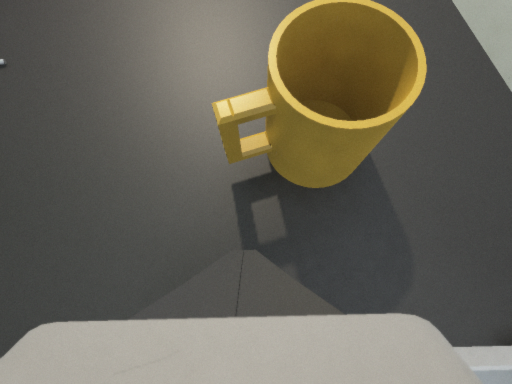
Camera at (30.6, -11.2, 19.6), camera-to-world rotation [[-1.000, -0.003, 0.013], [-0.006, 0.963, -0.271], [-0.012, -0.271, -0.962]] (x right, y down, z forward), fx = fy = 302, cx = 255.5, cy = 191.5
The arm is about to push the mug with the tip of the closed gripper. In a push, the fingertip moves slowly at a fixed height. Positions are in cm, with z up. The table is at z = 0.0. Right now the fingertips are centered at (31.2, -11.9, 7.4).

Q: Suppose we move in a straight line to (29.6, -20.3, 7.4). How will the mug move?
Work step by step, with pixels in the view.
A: The push goes from (244, 258) to (280, 74).
In the view, it goes mostly up.
The center of mass is at (313, 117). Projected to the push's height, it's at (327, 76).
The push's line passes left of the center of mass.
Pushing up, left of the center of mass, turns it clockwise.
Answer: It slides, and turns clockwise by about 20° (seen from above).
